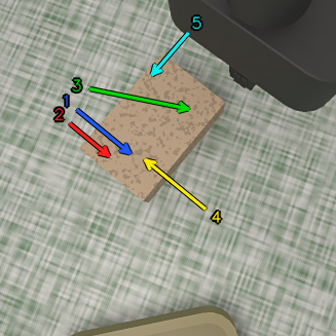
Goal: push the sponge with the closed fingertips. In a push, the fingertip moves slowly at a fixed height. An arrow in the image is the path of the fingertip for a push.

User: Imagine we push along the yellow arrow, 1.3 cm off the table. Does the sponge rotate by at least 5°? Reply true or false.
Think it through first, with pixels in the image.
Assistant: The push goes from (204, 208) to (145, 160).
In the image, it goes mostly left.
The center of mass is at (155, 129).
The push's line passes below the center of mass.
Pushing left, below the center of mass, turns it clockwise.
Answer: true
